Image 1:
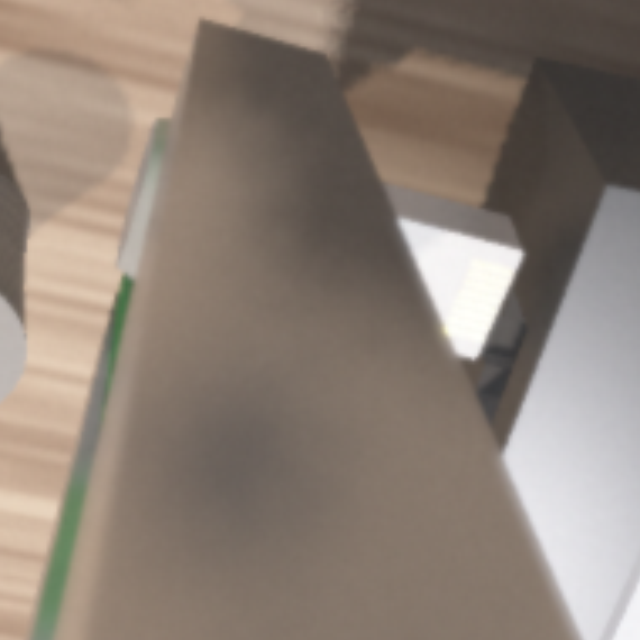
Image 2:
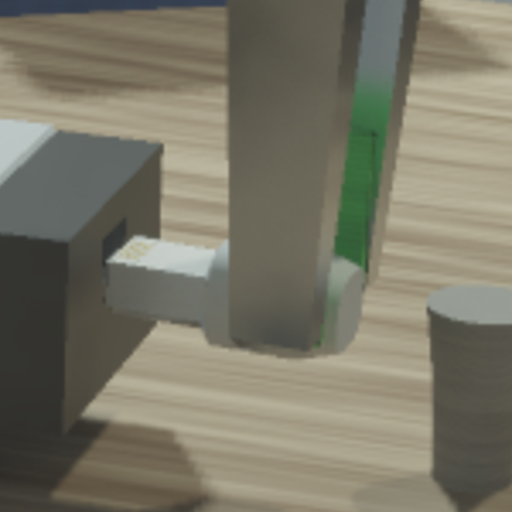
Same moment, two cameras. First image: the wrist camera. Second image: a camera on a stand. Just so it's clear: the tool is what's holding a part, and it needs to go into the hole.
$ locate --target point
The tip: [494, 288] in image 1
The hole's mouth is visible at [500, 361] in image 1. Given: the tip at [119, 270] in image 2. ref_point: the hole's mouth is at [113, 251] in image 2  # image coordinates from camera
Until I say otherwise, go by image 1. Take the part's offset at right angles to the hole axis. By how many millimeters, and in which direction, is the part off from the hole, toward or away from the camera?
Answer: 4 mm toward the camera
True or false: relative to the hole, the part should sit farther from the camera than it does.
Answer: True
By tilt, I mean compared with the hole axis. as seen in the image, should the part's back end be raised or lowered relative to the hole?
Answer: it should be lowered.
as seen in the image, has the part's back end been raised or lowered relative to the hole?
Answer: it's been raised.
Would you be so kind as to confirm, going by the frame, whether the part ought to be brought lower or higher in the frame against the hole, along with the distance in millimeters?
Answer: Lower, 7 mm
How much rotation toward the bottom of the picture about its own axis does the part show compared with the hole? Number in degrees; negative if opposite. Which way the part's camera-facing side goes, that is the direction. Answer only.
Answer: 0
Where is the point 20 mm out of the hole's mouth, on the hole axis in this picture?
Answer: [293, 324]
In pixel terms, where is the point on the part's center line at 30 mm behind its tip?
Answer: [178, 204]
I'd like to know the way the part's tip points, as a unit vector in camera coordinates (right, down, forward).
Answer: [0.95, 0.26, 0.15]
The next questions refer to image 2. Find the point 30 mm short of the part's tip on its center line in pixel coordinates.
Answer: [323, 306]
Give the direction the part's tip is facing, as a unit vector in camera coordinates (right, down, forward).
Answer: [-0.96, -0.18, 0.23]
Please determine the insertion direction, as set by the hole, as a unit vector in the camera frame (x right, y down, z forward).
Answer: [-0.97, -0.14, 0.18]
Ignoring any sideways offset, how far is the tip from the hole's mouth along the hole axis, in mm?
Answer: 3 mm
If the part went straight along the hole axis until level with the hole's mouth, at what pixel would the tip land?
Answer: [99, 267]
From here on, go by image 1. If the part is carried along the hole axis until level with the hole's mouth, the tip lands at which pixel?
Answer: [525, 293]
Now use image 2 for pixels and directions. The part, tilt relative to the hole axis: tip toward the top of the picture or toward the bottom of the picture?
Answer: up
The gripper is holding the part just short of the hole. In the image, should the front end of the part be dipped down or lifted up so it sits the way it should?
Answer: down
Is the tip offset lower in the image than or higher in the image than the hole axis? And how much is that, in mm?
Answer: lower, 3 mm
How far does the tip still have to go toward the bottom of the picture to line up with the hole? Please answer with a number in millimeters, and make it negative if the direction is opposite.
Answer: -3
